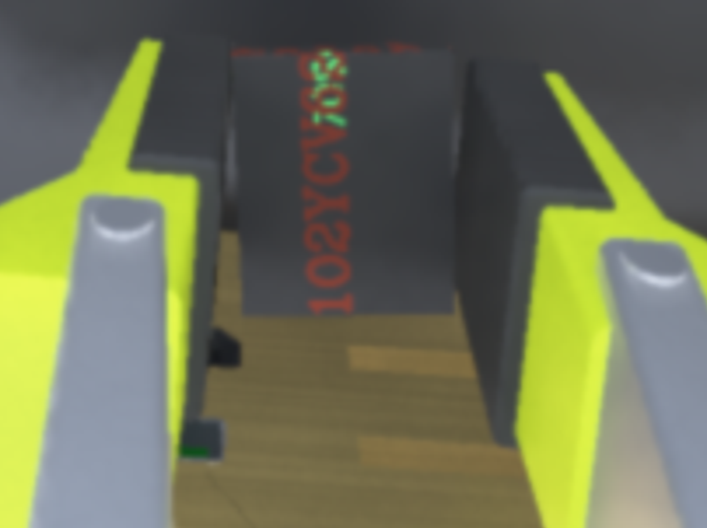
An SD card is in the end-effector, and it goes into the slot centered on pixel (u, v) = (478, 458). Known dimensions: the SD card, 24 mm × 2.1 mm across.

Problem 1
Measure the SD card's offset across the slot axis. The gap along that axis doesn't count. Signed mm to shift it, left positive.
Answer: -16 mm
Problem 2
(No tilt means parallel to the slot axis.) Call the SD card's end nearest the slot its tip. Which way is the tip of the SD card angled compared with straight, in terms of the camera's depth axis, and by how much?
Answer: Away from the camera, 4°
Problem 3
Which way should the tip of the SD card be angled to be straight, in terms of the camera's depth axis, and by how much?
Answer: Toward the camera, 4°
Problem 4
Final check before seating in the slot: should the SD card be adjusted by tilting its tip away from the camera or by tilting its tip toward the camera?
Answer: It should be adjusted by tilting its tip 4° toward the camera.
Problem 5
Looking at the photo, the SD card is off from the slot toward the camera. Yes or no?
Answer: No
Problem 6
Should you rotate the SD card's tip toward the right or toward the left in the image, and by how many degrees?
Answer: Toward the left, 6°
